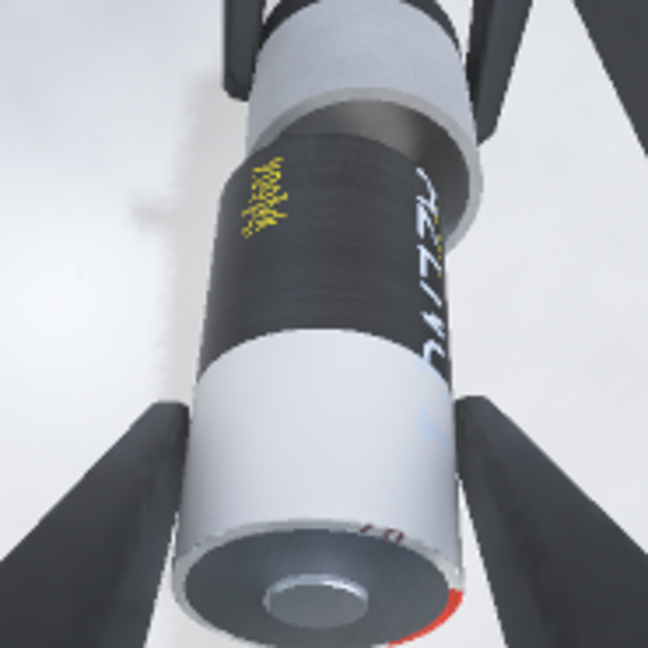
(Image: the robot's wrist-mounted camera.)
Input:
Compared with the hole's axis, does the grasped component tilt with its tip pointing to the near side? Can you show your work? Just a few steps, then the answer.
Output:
If it were straight, the grasped component would be seen about 38° from end-on
It's seen about 43° from end-on
Its back end leans 43 - 38 = 5° to the far side, so its tip points to the near side
Answer: Yes
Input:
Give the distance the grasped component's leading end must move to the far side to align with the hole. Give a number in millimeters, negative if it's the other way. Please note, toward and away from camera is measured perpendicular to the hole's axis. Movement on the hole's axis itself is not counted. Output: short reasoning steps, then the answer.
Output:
Tip at [330, 220], hole at [362, 193]
Gap along the axis ≈ 10.1 mm
Pushed straight in, it lands at [329, 179]
Its miss has a component of 15.1 px to the near side
Scale that way ≈ 5.29 px/mm
Offset = 15.1 / 5.29 = 2.9 mm
Answer: 2.9
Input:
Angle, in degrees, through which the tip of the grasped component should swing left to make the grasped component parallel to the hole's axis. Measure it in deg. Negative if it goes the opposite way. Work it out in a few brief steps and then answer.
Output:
Tip at [330, 220]
50 mm back along its center line: [319, 511]
If it were straight, that would be at [333, 490]
The difference has a component of 14.8 px left
At about 8.55 px/mm, that's 14.8 / 8.55 = 1.7 mm
Its back end leans asin(1.7 / 50) = 2° that way, so its tip points right
Answer: 2
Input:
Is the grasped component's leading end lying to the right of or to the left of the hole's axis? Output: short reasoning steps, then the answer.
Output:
Tip at [330, 220], hole at [362, 193]
Gap along the axis ≈ 10.1 mm
Pushed straight in, it lands at [329, 179]
Its miss has a component of 32.4 px left
Scale that way ≈ 6.44 px/mm
Offset = 32.4 / 6.44 = 5.0 mm
Answer: Left
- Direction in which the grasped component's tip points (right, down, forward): [0.01, -0.79, 0.61]
